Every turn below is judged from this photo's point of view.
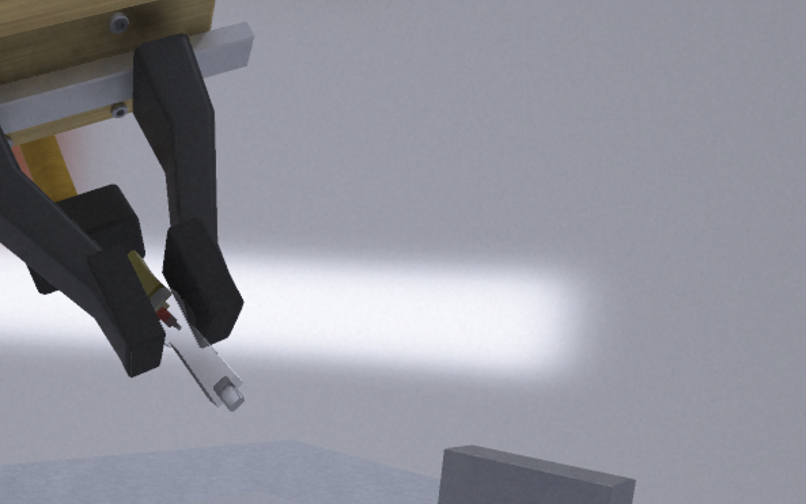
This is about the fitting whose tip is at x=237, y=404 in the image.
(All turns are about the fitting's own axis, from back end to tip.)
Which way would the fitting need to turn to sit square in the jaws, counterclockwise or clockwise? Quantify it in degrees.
clockwise, 29.9°
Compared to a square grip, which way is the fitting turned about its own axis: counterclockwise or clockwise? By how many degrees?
counterclockwise, 29.9°
